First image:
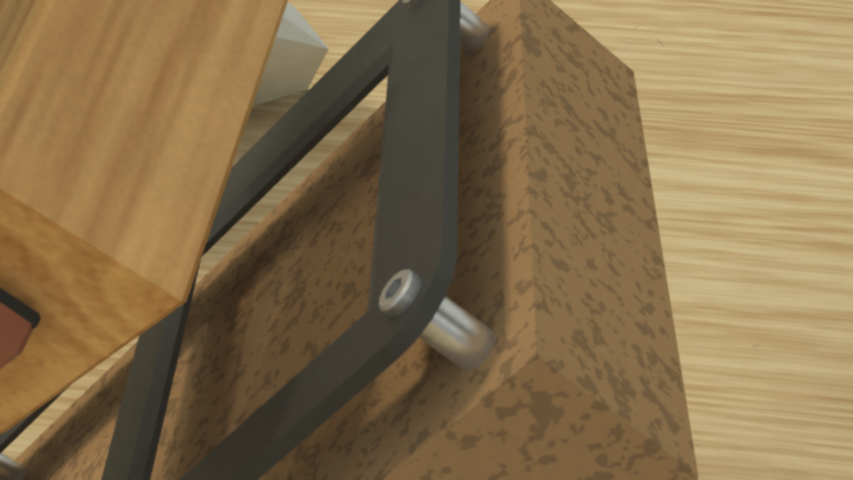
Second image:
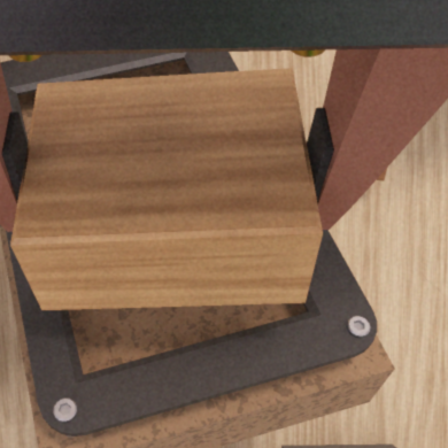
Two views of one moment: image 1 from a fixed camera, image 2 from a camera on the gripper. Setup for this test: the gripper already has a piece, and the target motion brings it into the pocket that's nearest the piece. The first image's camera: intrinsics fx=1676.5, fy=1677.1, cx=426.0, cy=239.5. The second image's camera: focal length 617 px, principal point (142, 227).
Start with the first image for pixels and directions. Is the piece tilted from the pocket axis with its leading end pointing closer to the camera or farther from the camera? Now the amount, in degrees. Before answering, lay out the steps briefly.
If it were straight, the piece would be seen about 77° from end-on
It's seen about 75° from end-on
Its back end leans 77 - 75 = 2° closer to the camera, so its leading end points farther from the camera
Final answer: Farther, 2°
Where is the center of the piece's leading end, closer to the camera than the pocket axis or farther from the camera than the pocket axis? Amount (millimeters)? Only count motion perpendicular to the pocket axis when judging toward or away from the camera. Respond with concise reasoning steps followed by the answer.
The first image: leading end at (154, 199), pocket at (262, 274)
The second image: leading end at (170, 226), pocket at (171, 265)
Let g be the gap along the axis, d the offset away from the first image's camera, and s the offset downward in the first image
s ≈ 0.2 mm
In the first image it looks 15.8 mm out along the axis: 0.95 g + 0.31 d = 15.8
In the second image it looks -0.3 mm across the axis (right is positive): 0.64 d - 0.77 s = -0.3
Solving: g = 16.7 mm, d = -0.2 mm
Final answer: Closer, 0.2 mm
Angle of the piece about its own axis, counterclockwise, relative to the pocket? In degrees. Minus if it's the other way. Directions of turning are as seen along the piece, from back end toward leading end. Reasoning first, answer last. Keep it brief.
Across its leading end, its midline runs from (89, 371) to (208, 52)
Matched to the pocket, that would run from (127, 338) to (176, 85)
So it's rolled about 17° clockwise
Final answer: -17
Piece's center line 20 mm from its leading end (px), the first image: (12, 107)
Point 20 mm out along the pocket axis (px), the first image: (132, 181)
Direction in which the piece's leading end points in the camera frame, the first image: [0.76, 0.52, 0.40]
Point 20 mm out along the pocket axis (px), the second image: (171, 217)
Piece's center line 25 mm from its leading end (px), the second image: (163, 150)
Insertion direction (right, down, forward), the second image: [0.04, 0.57, 0.82]
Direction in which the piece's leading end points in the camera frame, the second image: [0.09, 0.57, 0.81]
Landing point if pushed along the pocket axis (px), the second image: (170, 265)
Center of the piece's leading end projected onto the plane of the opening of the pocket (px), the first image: (262, 275)
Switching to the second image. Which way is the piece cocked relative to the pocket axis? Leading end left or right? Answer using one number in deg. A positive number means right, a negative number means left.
3
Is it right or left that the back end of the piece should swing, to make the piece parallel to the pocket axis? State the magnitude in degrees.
Right, 3°
